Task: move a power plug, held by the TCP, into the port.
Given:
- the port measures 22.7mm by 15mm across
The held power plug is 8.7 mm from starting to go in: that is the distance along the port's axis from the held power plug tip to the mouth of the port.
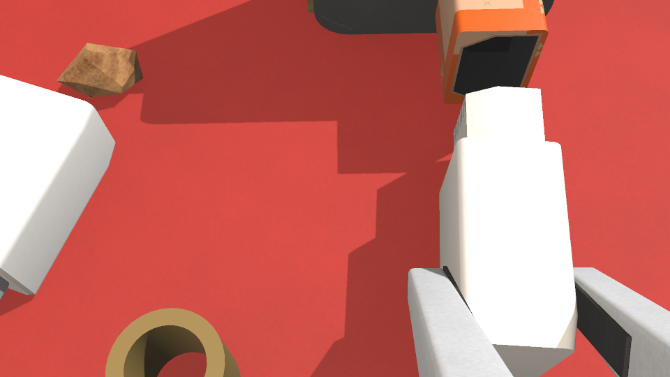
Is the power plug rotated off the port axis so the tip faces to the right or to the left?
Right
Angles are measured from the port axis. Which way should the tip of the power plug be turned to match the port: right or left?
Left
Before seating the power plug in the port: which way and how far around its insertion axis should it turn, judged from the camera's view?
counterclockwise 2°
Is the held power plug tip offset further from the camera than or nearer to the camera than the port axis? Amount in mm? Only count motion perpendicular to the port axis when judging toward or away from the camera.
Further, 4.7 mm
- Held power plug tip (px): [492, 115]
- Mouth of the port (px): [492, 69]
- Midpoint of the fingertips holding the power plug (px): [499, 282]
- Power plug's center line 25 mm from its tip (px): [497, 218]
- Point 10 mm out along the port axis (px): [497, 107]
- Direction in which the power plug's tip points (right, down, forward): [0.06, -0.89, 0.44]
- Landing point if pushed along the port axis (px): [488, 82]
